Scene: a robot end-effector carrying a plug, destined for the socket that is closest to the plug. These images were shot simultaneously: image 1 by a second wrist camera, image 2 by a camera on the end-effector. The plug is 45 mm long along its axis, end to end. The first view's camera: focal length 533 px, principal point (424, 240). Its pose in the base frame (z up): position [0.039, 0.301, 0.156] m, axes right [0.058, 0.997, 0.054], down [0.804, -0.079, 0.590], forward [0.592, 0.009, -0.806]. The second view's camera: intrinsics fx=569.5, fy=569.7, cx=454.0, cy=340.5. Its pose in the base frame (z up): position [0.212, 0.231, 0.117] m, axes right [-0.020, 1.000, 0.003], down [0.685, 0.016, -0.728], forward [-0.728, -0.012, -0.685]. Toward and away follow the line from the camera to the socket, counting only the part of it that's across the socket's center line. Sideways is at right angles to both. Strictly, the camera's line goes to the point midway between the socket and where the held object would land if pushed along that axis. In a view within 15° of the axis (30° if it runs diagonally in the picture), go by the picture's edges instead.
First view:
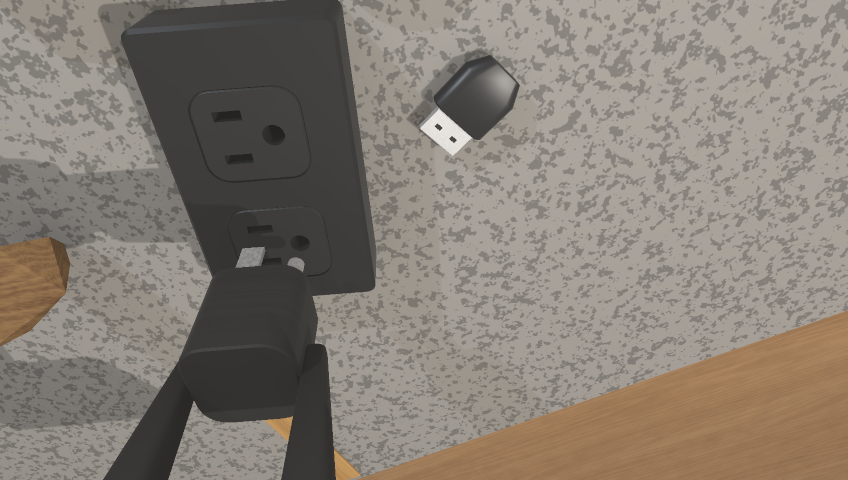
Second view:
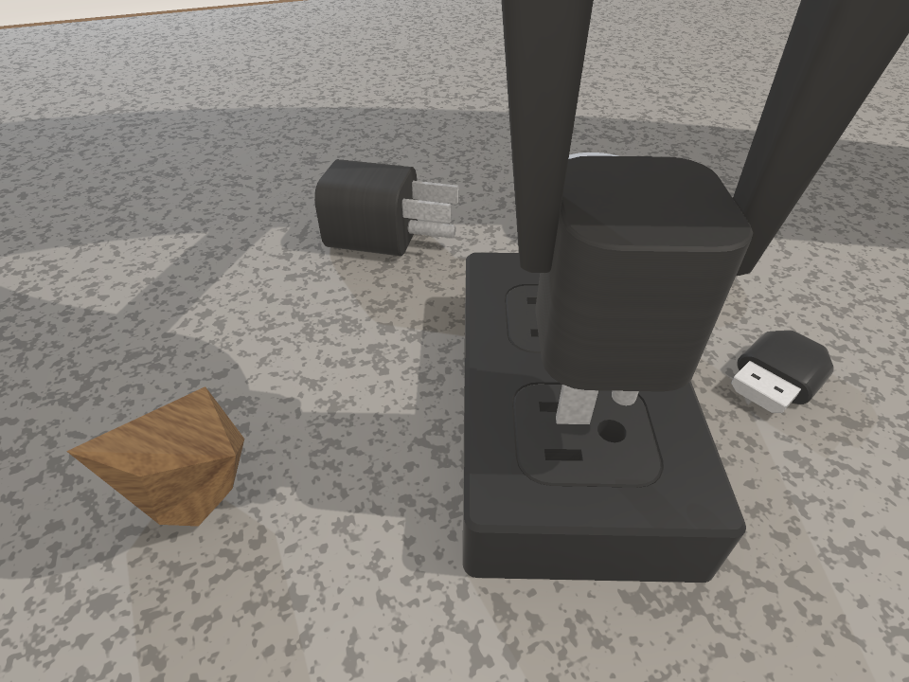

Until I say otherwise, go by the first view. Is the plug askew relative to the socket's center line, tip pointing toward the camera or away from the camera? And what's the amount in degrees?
0.3° toward

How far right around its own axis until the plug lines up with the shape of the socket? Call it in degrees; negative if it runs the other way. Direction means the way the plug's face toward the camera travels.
0.0
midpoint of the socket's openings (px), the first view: (281, 244)
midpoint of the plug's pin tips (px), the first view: (276, 264)
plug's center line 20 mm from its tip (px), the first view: (264, 311)
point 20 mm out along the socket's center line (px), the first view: (269, 286)
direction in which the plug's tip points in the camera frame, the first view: [-0.05, -0.59, 0.80]
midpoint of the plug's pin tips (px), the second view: (593, 397)
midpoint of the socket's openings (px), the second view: (584, 430)
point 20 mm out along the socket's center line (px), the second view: (601, 364)
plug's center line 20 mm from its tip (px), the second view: (613, 323)
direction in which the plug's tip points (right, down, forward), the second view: [0.00, 0.72, 0.69]
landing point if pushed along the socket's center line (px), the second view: (585, 429)
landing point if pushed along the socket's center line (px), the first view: (282, 243)

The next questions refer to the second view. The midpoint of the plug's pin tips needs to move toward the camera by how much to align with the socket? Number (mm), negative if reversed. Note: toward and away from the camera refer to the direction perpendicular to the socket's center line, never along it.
0
